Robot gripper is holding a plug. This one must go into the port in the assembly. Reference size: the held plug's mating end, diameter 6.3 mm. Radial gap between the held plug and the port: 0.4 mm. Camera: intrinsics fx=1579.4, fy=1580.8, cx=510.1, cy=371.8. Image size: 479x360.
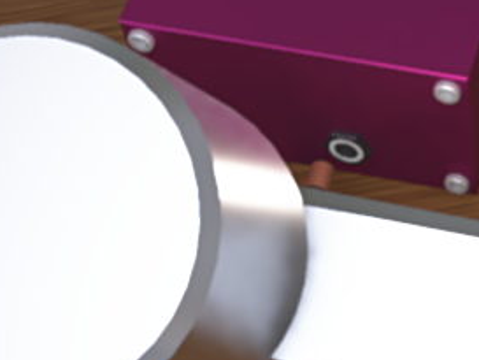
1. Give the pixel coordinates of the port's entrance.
(346, 150)

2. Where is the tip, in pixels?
(323, 165)

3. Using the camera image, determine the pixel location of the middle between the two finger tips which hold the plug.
(294, 291)

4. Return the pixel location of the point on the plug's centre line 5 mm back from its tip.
(319, 180)

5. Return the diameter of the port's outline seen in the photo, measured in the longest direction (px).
26 px

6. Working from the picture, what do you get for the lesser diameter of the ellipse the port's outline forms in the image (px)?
14 px

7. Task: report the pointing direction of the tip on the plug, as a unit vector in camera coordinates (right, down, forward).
[0.17, -0.87, 0.47]

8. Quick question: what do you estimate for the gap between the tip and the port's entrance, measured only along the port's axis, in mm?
7.0 mm

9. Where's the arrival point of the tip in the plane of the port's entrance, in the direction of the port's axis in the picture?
(330, 145)

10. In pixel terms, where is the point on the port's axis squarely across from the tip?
(339, 170)

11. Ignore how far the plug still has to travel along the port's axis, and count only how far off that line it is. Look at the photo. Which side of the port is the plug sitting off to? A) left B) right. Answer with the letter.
A
